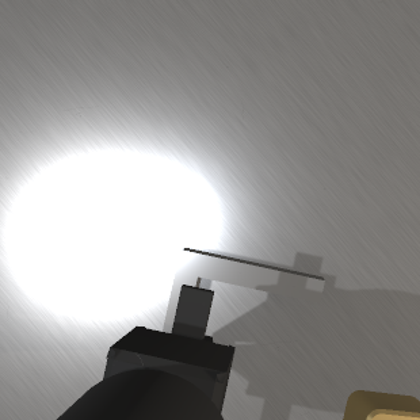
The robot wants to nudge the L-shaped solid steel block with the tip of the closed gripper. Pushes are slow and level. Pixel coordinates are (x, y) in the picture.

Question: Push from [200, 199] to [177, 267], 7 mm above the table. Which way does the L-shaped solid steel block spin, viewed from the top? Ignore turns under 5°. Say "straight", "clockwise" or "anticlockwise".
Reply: anticlockwise
